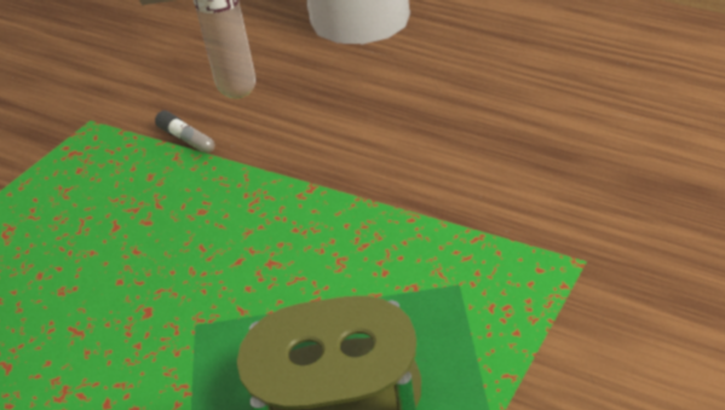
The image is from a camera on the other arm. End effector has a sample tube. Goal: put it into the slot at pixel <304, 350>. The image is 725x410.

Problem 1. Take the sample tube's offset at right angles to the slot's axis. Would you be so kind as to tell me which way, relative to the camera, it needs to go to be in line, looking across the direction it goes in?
Away from the camera
